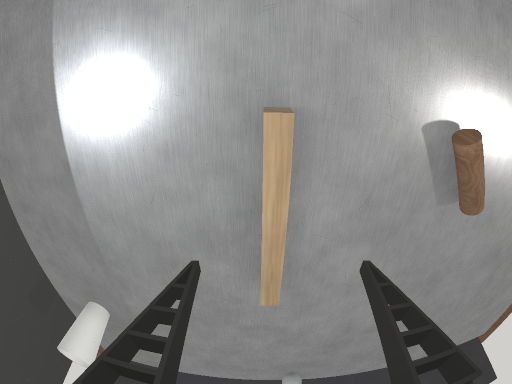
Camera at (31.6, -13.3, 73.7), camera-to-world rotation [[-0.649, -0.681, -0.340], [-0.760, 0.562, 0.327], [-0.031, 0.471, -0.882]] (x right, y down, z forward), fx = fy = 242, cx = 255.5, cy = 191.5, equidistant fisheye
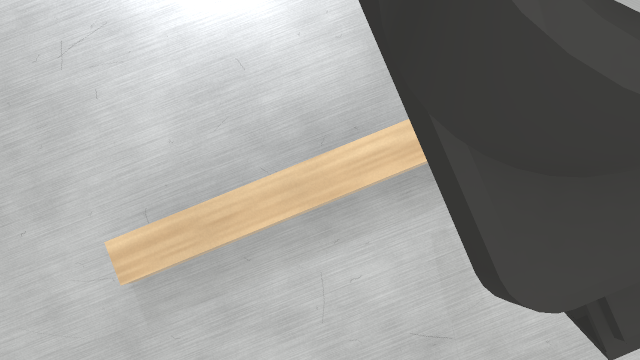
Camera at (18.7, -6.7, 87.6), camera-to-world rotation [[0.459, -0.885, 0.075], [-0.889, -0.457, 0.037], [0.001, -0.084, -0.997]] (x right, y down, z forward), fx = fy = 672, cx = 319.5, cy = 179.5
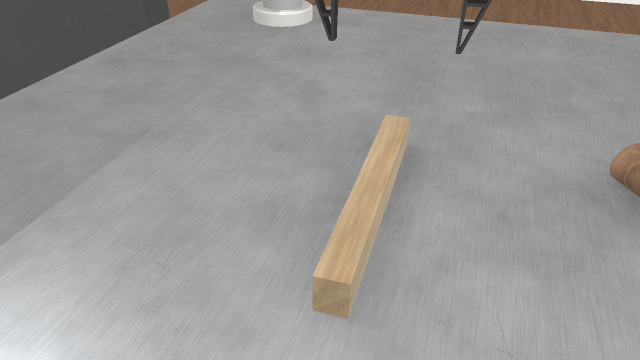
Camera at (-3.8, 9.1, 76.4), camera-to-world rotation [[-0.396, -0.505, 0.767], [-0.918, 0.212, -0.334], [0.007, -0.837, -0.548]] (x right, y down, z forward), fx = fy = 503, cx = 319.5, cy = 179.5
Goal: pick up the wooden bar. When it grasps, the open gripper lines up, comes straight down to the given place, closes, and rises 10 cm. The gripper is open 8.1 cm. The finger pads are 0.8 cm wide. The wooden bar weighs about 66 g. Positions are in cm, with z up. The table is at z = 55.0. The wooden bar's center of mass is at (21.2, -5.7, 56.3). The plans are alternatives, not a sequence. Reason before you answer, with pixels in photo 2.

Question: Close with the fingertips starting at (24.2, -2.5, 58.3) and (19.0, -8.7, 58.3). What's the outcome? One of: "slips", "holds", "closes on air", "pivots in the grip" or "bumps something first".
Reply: Open fingertips: (293, 82) and (363, 252)
Their height above the table: 3.3 cm
Way in: clear.
Between the pads: nothing. They close 0.7 cm short of it.
Answer: closes on air

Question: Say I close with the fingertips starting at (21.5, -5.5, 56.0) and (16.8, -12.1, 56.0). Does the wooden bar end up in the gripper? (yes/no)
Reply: Open fingertips: (325, 173) and (405, 327)
Their height above the table: 1.0 cm
Way in: a finger hits the wooden bar at (329, 159).
Answer: no

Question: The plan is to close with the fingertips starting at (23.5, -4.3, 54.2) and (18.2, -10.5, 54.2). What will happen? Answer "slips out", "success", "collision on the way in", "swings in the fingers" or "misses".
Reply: Open fingertips: (320, 129) and (383, 280)
Their height above the table: -0.8 cm
Way in: a finger hits the table at (394, 282).
Answer: collision on the way in

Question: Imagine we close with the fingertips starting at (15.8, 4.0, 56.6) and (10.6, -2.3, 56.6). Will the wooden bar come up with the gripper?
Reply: Open fingertips: (84, 187) and (150, 351)
Their height above the table: 1.6 cm
Way in: clear.
The fingers overlap it by 1.0 cm from their tips.
Width at the pads: 1.9 cm
Once gripped, the pads press on it head-on.
Weight: about 66 g
Center of mass: (325, 179), 10.2 cm horizontally from the middle of where it's gripped
The pads can hold that.
Answer: Yes.

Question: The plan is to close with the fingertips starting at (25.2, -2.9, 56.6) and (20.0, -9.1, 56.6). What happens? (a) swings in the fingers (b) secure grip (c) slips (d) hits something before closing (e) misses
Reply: Open fingertips: (310, 76) and (380, 235)
Their height above the table: 1.6 cm
Way in: clear.
The fingers overlap it by 1.0 cm from their tips.
Width at the pads: 2.0 cm
Once gripped, the pads press on it head-on.
Weight: about 66 g
Center of mass: (325, 179), 1.3 cm horizontally from the middle of where it's gripped
The pads can hold that.
Answer: b

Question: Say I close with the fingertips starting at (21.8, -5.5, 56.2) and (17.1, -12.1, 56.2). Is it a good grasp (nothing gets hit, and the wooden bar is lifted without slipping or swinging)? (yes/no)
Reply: Open fingertips: (327, 166) and (408, 322)
Their height above the table: 1.2 cm
Way in: a finger hits the wooden bar at (331, 152).
Answer: no
